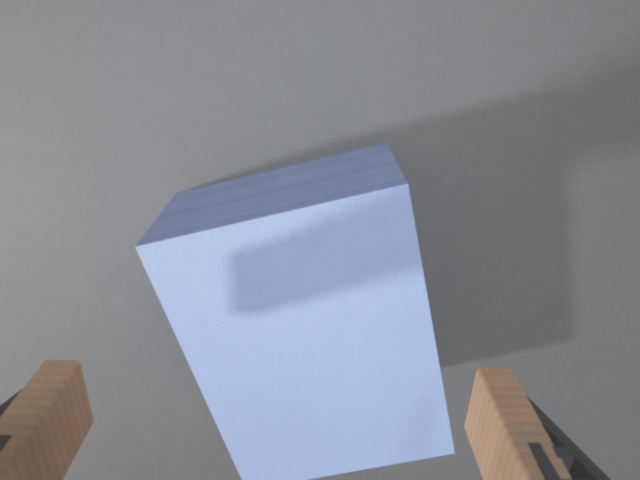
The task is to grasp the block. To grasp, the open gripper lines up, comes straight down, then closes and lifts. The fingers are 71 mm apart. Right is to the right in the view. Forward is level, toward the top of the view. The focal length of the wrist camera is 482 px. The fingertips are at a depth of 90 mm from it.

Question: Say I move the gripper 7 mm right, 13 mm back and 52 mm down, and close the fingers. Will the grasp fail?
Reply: No.
